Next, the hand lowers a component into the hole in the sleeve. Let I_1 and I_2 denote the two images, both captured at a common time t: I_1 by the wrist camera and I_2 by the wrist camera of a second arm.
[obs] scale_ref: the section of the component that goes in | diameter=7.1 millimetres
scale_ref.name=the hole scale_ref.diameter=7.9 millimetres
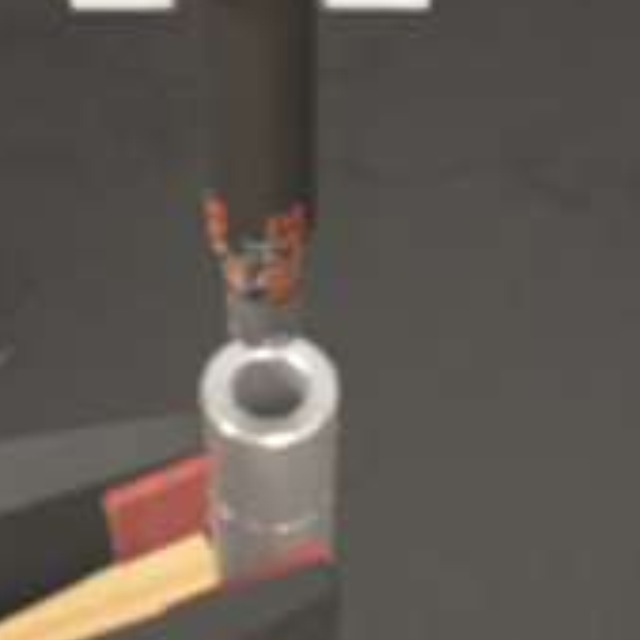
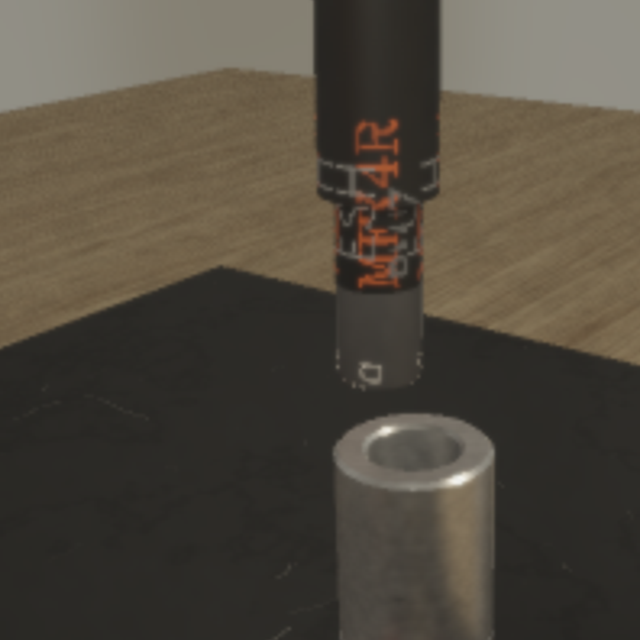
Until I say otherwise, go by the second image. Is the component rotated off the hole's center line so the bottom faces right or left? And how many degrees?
1 degree left

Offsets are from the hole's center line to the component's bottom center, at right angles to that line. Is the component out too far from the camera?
Yes
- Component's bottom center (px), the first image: (265, 324)
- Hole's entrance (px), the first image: (270, 384)
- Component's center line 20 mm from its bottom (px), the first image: (261, 193)
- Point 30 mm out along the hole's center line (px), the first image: (267, 185)
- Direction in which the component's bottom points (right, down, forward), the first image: [0.01, 0.50, 0.86]
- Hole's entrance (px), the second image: (413, 446)
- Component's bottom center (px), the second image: (379, 372)
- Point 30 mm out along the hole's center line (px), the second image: (407, 89)
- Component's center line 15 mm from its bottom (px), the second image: (378, 197)
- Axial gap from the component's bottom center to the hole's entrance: 6 mm
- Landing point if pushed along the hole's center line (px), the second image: (381, 442)
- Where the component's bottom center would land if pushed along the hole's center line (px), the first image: (266, 361)

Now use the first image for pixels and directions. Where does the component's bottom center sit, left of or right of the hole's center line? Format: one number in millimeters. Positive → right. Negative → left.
0
